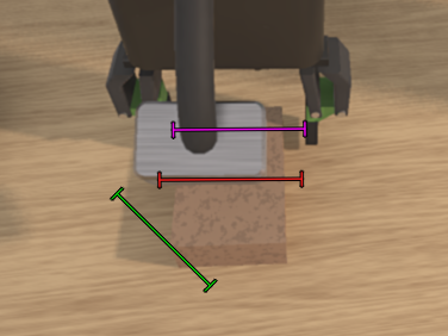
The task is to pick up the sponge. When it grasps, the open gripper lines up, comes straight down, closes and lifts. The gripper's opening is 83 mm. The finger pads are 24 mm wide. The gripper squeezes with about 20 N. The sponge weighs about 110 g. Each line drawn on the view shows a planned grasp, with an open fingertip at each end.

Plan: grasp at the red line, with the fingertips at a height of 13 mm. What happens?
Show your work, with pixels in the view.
Open fingertips: (159, 179) and (301, 178)
Way in: clear.
The fingers overlap it by 13 mm from their tips.
Width at the pads: 59 mm
Once gripped, the pads press on it head-on.
Weight: about 110 g
Center of mass: (233, 182), 3 mm horizontally from the middle of where it's gripped
The pads can hold that.
Answer: It's held firmly, and lifts cleanly.
